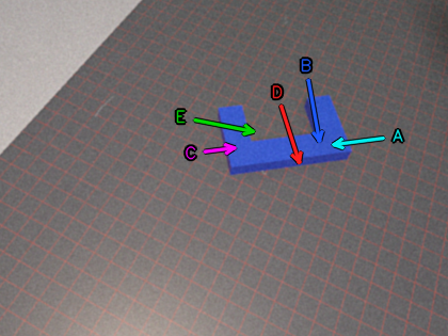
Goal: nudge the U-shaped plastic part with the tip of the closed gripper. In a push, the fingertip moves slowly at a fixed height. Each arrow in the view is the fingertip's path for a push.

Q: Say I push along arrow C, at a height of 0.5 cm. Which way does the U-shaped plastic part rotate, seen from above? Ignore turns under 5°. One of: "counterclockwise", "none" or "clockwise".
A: none
